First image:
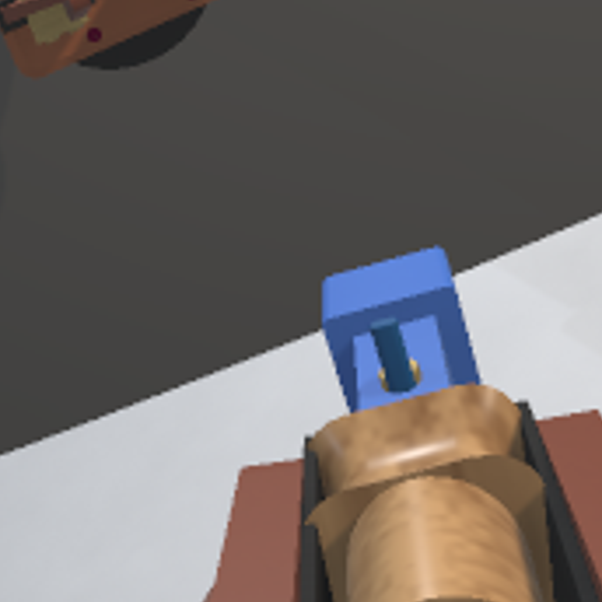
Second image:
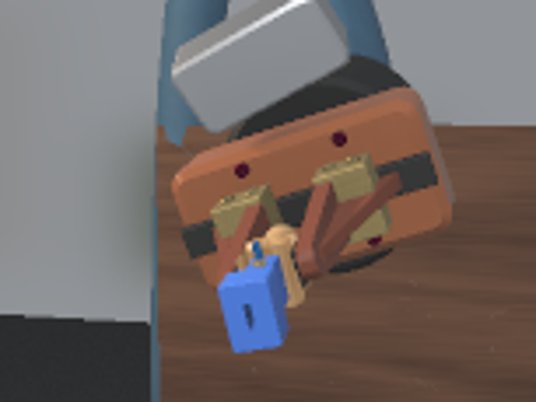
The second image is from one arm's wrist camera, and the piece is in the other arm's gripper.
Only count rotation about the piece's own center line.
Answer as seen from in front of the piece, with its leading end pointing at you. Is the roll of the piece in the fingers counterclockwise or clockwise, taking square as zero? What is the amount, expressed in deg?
Clockwise, 7°
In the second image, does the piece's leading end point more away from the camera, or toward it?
Toward
